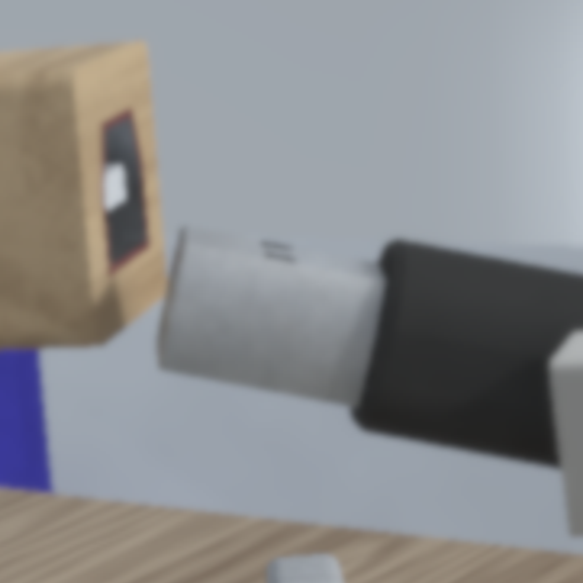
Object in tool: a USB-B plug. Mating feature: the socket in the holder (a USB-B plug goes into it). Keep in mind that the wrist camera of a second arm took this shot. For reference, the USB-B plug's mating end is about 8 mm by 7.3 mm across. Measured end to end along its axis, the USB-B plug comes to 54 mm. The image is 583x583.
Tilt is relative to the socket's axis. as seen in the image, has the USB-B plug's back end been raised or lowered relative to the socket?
it's been lowered.

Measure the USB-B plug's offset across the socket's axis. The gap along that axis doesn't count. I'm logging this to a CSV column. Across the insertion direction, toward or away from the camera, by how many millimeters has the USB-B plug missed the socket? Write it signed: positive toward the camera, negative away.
6.2

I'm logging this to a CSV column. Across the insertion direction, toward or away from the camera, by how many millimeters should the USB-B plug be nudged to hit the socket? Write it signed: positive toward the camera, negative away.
-6.2

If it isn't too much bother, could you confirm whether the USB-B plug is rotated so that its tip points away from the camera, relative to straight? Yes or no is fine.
No

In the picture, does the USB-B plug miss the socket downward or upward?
It misses downward in the picture.
